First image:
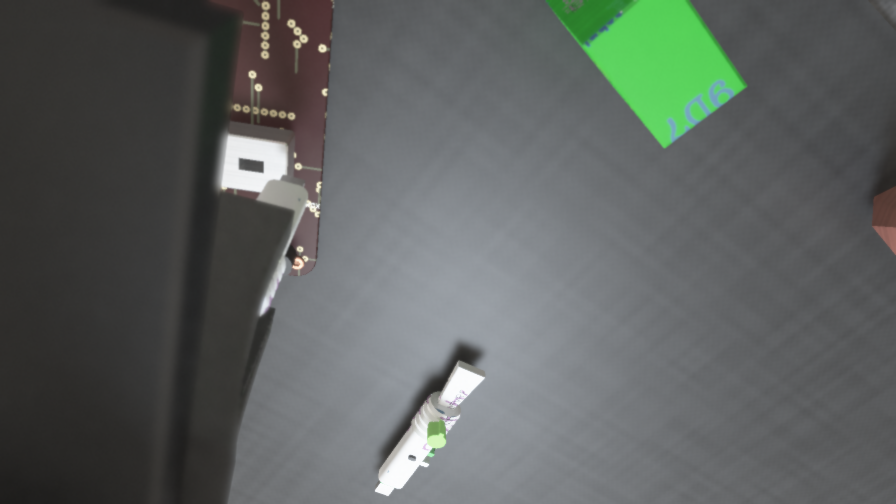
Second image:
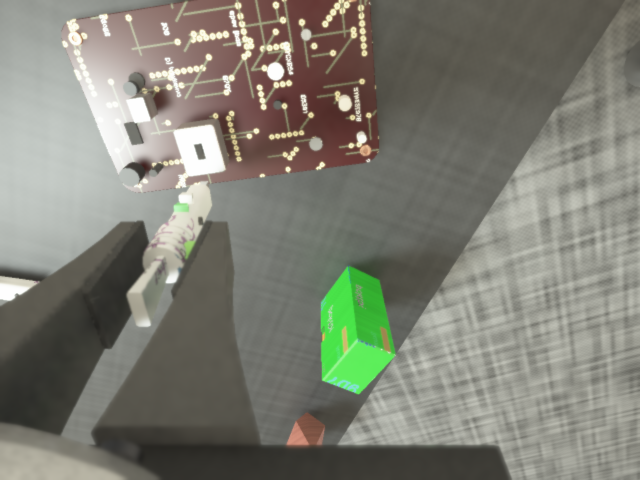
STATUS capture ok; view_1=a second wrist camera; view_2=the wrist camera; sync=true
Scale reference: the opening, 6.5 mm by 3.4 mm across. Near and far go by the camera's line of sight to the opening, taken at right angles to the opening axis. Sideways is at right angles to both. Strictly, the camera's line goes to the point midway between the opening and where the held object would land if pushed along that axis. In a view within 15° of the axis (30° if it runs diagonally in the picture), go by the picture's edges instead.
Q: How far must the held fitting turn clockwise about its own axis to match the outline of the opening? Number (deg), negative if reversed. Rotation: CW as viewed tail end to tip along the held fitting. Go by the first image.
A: -8
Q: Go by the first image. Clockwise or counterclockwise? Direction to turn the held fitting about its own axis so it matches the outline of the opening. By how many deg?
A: Counterclockwise, 8°
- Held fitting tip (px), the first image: [293, 181]
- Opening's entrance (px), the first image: [251, 165]
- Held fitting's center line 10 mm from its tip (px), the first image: [284, 199]
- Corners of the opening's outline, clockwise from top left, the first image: [238, 157], [264, 161], [263, 173], [238, 169]
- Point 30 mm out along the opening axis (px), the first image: [213, 220]
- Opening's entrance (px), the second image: [199, 151]
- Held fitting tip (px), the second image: [205, 188]
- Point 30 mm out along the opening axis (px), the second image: [176, 184]
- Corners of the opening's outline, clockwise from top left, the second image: [192, 144], [201, 142], [206, 159], [197, 160]
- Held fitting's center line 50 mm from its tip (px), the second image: [163, 264]
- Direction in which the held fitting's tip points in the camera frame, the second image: [-0.01, -0.52, 0.85]
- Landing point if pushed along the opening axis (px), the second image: [209, 181]
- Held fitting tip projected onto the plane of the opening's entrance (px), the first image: [298, 171]
